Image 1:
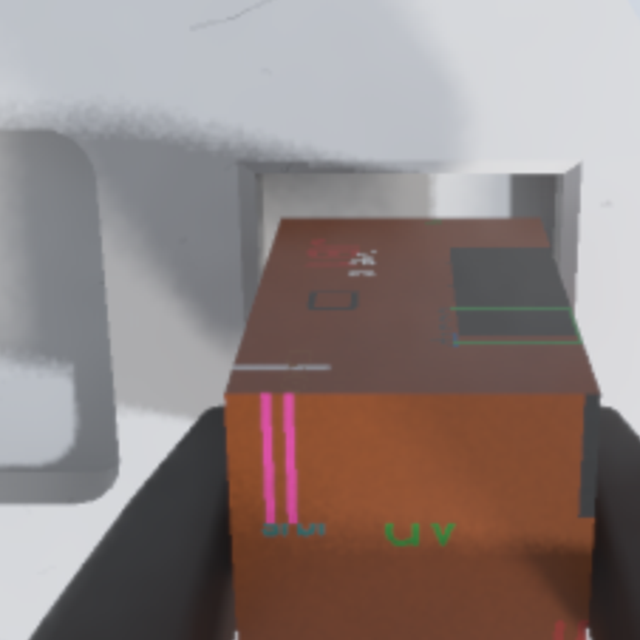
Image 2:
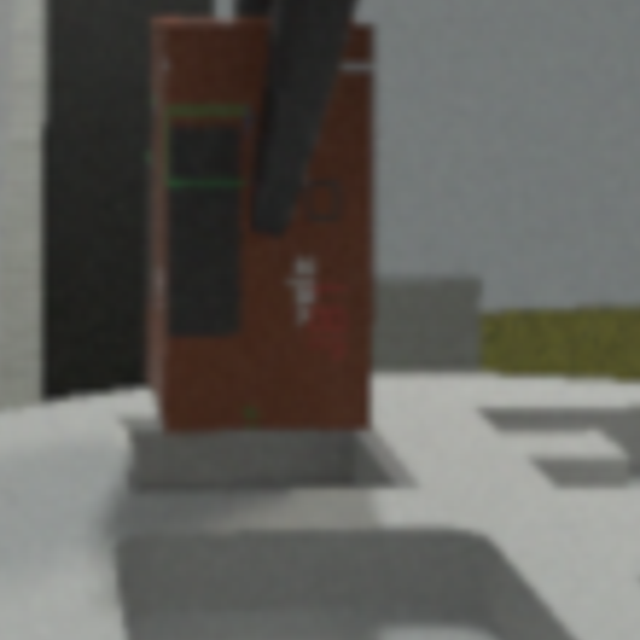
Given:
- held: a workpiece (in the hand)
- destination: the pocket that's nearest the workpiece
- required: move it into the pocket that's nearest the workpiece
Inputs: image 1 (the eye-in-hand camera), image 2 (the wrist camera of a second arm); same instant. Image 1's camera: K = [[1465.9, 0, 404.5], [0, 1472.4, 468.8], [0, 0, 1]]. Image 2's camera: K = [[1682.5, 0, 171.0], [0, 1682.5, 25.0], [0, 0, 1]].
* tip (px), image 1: (410, 340)
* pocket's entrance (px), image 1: (409, 326)
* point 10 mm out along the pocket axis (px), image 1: (409, 351)
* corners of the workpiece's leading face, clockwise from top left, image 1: (281, 216), (539, 216), (531, 456), (289, 456)
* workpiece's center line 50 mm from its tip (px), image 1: (411, 512)
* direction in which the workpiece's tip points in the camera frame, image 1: [0.00, -0.40, 0.92]
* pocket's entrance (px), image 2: (257, 449)
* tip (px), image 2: (254, 404)
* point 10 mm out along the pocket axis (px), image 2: (257, 386)
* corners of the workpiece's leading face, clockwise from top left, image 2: (148, 382), (334, 380), (372, 429), (163, 432)
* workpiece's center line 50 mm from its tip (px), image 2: (257, 85)
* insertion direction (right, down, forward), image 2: [-0.01, 1.00, 0.02]
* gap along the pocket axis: 7 mm
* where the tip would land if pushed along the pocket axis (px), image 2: (254, 449)
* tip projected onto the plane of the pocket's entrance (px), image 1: (410, 323)
